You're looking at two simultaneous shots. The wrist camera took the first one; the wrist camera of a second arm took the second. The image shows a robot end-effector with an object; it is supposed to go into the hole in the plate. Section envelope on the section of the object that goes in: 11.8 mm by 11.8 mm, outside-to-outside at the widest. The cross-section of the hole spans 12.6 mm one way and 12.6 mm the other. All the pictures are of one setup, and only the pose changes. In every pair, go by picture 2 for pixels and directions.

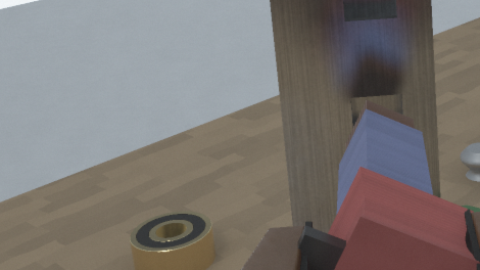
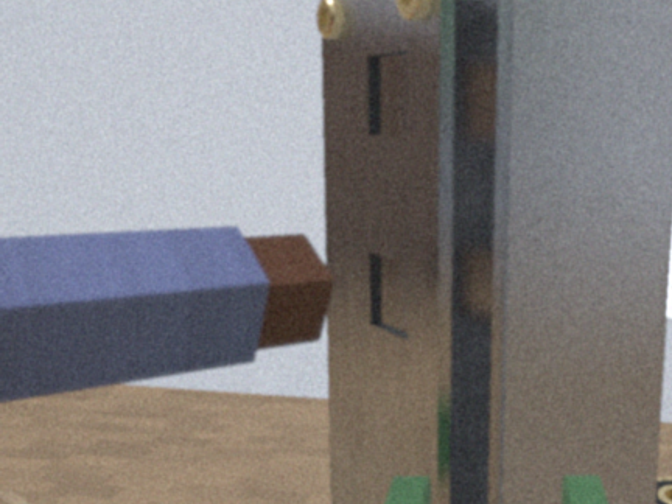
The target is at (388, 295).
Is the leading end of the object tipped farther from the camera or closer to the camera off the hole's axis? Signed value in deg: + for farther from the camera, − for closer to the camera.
-1
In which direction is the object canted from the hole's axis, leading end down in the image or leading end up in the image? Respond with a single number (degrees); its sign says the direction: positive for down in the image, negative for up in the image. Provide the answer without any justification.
0
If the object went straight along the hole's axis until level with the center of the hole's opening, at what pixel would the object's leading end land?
(388, 278)

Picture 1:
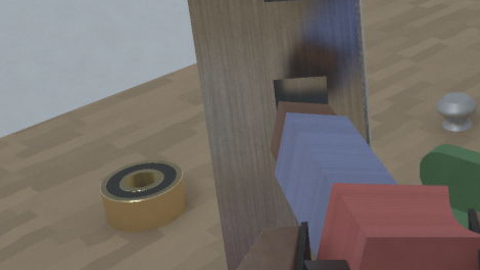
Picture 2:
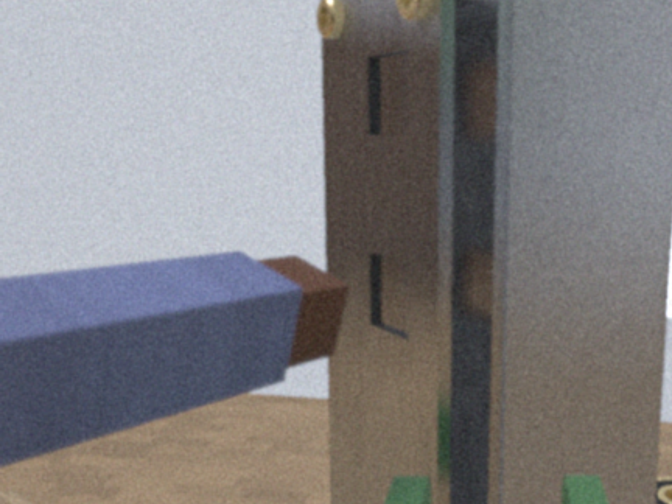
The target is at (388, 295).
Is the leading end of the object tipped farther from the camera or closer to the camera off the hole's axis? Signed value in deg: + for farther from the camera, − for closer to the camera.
18
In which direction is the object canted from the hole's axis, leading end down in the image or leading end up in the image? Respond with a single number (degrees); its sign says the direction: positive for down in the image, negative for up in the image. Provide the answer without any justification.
-3
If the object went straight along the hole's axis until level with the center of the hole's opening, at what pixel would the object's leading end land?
(388, 295)

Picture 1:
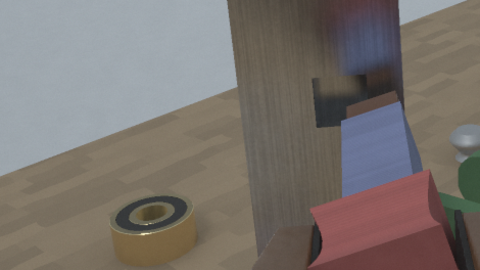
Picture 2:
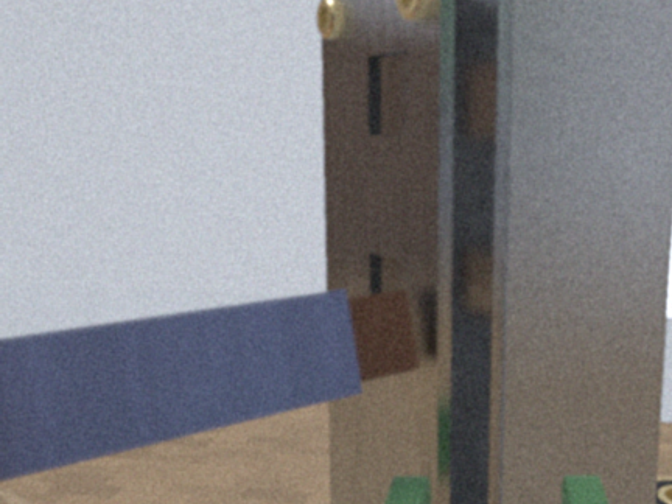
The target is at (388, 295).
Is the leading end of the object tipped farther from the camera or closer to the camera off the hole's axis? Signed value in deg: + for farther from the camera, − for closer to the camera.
0
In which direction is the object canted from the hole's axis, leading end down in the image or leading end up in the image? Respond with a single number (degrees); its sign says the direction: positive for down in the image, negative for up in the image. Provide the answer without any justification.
-2
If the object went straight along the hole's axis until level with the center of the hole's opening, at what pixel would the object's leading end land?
(416, 327)

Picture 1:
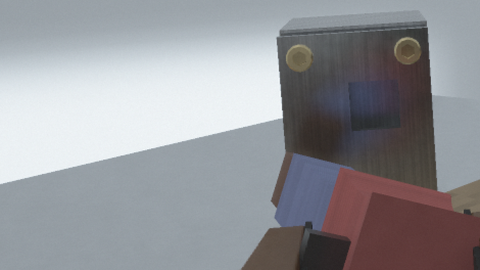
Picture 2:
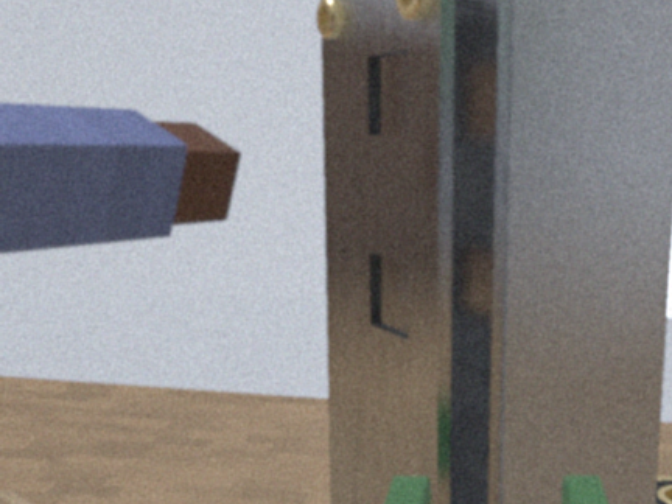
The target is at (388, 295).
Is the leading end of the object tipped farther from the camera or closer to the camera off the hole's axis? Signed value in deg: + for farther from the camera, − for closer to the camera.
18
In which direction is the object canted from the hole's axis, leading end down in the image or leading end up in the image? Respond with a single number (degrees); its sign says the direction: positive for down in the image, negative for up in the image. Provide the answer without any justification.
-2
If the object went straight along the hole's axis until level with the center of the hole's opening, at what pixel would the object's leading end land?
(337, 170)

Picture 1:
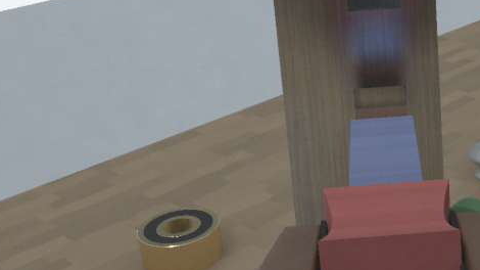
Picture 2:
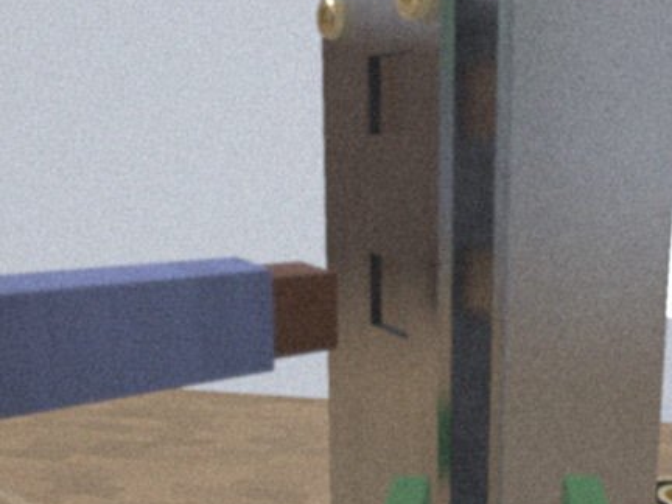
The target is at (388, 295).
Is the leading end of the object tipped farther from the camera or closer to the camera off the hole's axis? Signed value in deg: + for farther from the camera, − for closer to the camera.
0
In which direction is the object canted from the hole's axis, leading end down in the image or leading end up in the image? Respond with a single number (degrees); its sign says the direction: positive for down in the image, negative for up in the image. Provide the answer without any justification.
0
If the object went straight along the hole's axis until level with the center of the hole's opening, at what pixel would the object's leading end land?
(388, 295)

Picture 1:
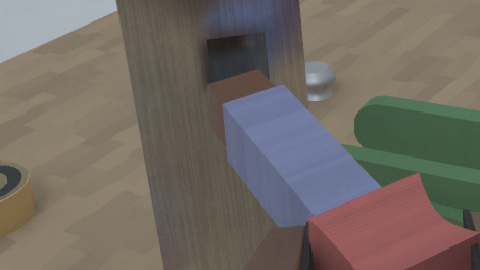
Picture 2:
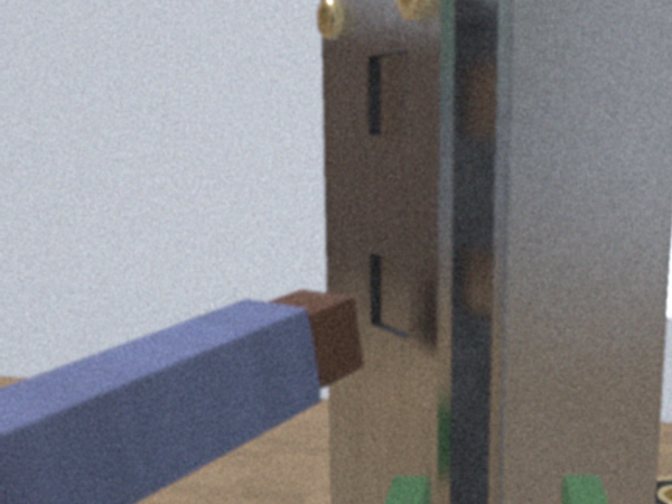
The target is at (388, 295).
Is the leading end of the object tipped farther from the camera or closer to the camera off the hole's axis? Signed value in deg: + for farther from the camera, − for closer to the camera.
15
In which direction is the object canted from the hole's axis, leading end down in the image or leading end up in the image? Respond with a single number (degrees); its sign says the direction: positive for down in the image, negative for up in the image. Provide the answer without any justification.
-13
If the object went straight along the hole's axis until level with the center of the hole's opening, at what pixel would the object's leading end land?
(380, 319)
